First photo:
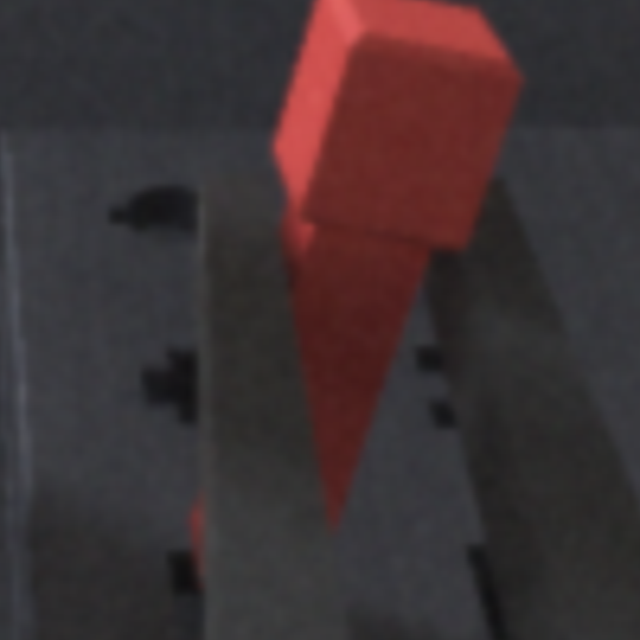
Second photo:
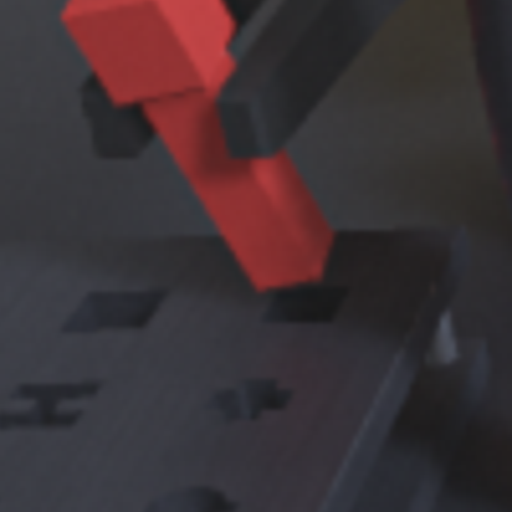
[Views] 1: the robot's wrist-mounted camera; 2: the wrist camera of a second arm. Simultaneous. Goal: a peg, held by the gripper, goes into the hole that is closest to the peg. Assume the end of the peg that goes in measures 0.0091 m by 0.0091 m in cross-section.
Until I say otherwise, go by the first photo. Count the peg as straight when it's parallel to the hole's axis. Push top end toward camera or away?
toward

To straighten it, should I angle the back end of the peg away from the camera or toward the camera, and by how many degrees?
Toward the camera, 16.4 degrees

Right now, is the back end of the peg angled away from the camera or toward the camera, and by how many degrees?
Away from the camera, 16.4 degrees

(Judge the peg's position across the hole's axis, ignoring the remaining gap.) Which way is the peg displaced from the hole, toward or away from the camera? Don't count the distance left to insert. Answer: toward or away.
toward

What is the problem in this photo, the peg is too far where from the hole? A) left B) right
B

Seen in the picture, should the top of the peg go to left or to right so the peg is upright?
left

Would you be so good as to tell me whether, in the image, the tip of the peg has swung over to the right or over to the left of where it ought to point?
It has swung 7.9° over to the left.
